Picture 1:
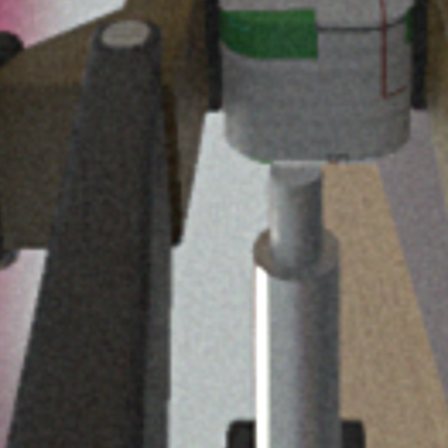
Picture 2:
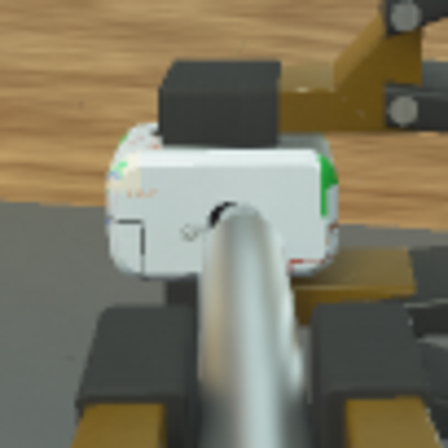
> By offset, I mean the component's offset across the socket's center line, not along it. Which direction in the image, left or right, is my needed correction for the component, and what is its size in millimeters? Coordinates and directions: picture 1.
Right, 4 mm
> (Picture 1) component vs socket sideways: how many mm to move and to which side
4 mm, right
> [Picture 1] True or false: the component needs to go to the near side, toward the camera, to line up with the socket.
False
